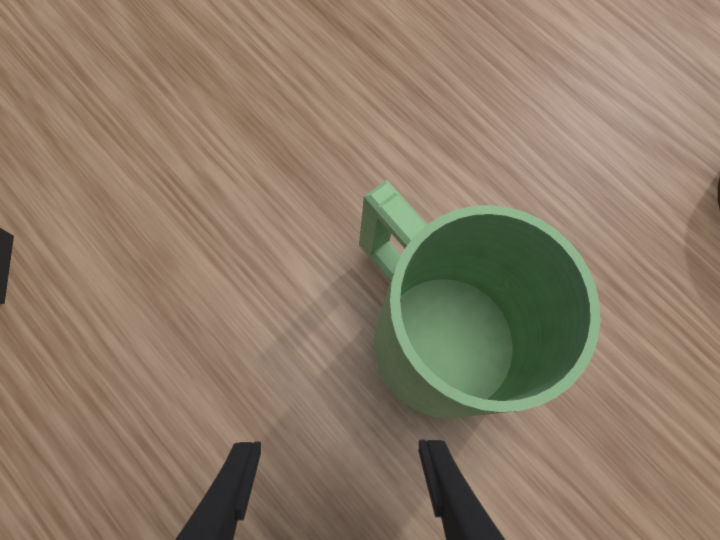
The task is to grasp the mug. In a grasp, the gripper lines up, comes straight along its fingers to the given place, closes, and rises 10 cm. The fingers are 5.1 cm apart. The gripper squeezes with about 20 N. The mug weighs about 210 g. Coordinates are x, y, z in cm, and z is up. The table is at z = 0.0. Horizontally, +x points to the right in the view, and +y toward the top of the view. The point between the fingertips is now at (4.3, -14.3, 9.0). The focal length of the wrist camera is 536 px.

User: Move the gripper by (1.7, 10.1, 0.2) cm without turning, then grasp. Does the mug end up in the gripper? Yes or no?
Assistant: No

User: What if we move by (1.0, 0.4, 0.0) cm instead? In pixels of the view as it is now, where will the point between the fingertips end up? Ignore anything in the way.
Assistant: (370, 432)
